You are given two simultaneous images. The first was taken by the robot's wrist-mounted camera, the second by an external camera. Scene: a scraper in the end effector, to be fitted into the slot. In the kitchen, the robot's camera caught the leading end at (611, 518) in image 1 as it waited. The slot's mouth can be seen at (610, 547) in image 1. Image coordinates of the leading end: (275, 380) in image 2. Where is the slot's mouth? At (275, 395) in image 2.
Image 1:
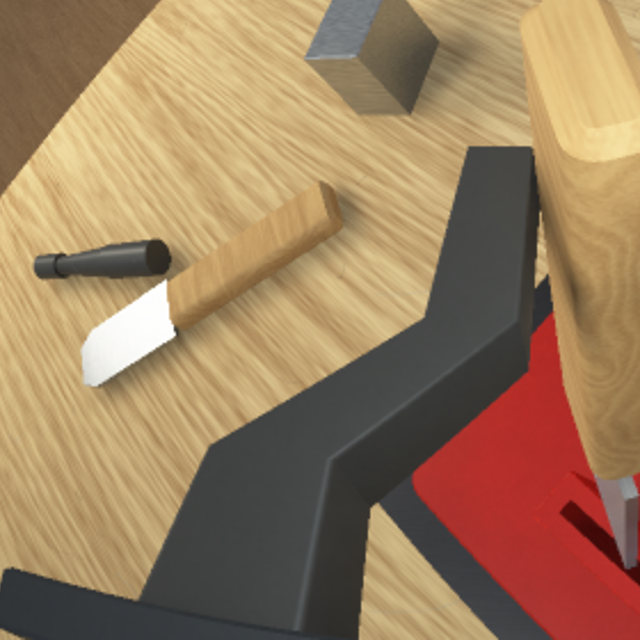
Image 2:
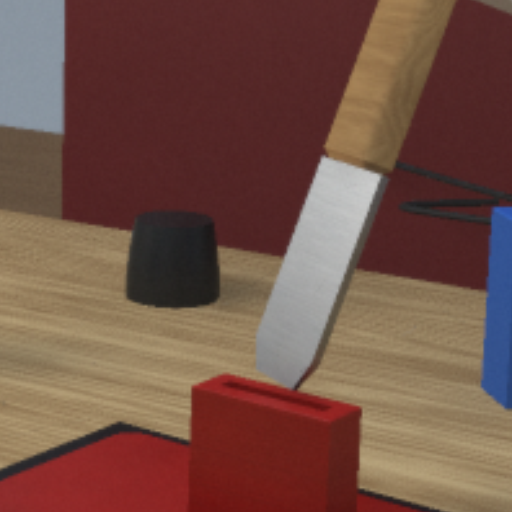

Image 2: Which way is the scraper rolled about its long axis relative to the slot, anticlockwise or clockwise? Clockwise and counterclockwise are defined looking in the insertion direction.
Clockwise
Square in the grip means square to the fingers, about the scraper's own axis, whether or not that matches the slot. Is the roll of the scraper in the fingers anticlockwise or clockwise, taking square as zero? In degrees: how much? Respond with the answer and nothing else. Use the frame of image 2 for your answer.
Anticlockwise, 17°
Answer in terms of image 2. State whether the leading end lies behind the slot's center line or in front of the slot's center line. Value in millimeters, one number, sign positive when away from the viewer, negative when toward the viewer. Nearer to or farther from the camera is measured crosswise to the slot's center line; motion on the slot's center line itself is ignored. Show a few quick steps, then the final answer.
Image 2: leading end at (275, 380), slot at (275, 395)
Image 1: leading end at (611, 518), slot at (610, 547)
Let g be the gap along the axis, d the offset away from image 2's camera, and s the offset to the right in image 2
s ≈ -0.1 mm
In image 2 it looks 3.7 mm out along the axis: 0.95 g + 0.31 d = 3.7
In image 1 it looks -6.3 mm across the axis (down is positive): -0.99 d - 0.17 s = -6.3
Solving: g = 1.8 mm, d = 6.4 mm
=> 6.4
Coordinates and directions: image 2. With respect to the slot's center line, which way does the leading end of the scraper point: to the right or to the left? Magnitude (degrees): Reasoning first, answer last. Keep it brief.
Leading end at (275, 380)
50 mm back along its center line: (348, 185)
If it were straight, that would be at (283, 177)
The difference has a component of 65.2 px to the right
At about 4.21 px/mm, that's 65.2 / 4.21 = 15.5 mm
Its back end leans asin(15.5 / 50) = 18° that way, so its leading end points to the left
=> Left, 18°
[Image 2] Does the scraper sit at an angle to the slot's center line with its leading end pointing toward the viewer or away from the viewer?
Toward
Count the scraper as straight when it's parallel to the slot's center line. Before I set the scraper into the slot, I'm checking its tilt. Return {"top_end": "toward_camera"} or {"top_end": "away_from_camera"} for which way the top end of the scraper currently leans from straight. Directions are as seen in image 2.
{"top_end": "away_from_camera"}
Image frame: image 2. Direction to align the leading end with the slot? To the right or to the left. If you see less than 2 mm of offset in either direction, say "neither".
neither
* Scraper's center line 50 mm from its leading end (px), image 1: (606, 433)
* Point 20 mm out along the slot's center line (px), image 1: (573, 535)
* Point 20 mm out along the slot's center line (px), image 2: (278, 314)
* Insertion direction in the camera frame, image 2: [-0.03, 0.98, 0.20]
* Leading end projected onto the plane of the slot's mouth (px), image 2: (275, 387)
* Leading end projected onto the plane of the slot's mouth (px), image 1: (614, 519)
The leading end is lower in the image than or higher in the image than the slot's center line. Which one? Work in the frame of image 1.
Higher
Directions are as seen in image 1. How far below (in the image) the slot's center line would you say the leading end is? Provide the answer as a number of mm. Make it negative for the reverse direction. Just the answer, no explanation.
-6.2
